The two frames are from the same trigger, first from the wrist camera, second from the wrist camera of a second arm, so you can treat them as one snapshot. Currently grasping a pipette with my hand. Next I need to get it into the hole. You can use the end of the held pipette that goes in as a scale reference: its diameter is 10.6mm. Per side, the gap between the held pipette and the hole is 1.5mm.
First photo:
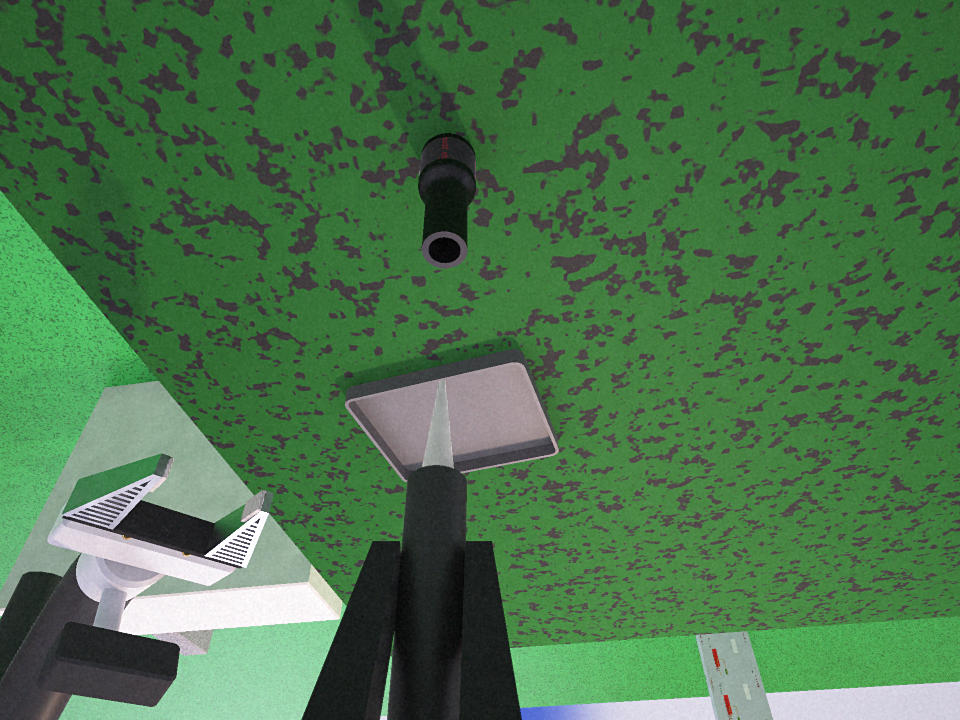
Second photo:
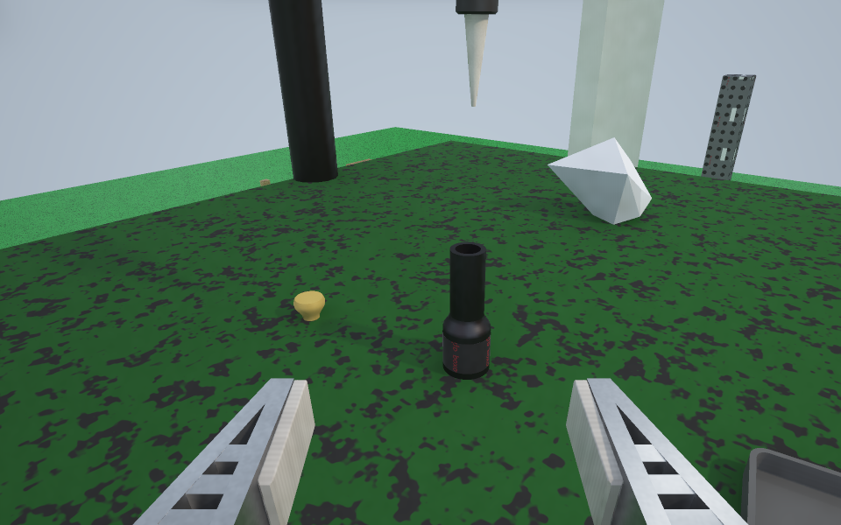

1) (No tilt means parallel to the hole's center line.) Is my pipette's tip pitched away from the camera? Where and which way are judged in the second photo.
Yes.
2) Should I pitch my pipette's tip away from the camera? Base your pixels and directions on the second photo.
No.
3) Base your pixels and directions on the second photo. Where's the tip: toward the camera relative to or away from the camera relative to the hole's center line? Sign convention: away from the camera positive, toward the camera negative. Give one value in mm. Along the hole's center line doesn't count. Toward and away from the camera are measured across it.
0
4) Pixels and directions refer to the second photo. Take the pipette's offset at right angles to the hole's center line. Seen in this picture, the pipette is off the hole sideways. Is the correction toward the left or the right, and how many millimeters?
Toward the left, 1 mm
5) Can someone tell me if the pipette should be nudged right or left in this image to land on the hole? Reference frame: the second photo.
It should be nudged left.
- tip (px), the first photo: (442,381)
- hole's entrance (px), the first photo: (444,250)
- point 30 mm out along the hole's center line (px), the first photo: (442,298)
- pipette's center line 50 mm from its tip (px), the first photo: (435,515)
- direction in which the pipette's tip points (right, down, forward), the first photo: [0.00, -0.76, 0.65]
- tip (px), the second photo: (473,106)
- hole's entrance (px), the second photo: (468,248)
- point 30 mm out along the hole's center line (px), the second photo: (468,193)
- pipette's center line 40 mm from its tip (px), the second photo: (476,8)
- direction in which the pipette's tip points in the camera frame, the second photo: [-0.01, 0.89, 0.45]
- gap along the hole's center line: 72 mm
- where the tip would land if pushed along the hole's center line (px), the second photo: (470,248)
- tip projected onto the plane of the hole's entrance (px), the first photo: (447,252)
